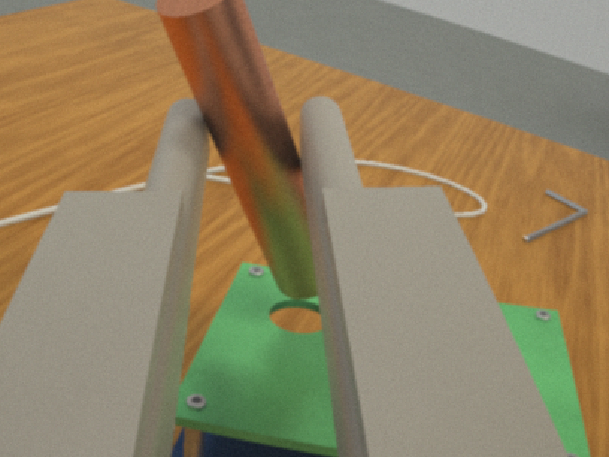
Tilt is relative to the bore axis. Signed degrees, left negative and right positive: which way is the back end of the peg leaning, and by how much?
-18°
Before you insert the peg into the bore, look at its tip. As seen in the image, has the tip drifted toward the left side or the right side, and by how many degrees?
The right side, 18 degrees
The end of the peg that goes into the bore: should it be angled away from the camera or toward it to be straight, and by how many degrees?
Toward the camera, 23°
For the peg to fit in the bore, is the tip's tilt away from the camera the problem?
Yes
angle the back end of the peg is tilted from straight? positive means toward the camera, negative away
+23°
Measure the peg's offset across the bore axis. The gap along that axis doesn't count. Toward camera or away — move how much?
3.4 mm away from the camera.
